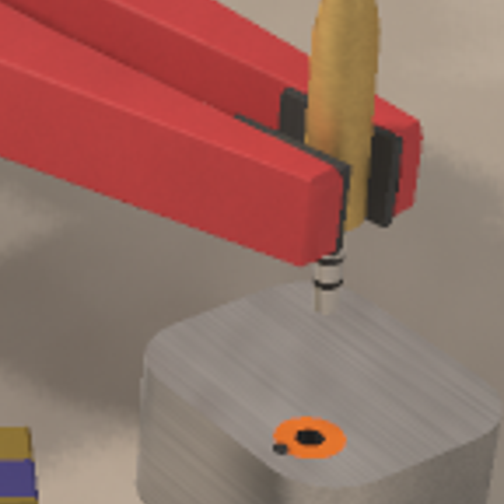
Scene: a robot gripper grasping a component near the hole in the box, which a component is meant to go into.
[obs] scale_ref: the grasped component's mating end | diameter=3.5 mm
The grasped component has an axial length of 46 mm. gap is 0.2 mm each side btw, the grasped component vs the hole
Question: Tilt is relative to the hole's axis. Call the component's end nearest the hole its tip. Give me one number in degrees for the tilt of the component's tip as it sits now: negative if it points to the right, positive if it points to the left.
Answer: -2.0°
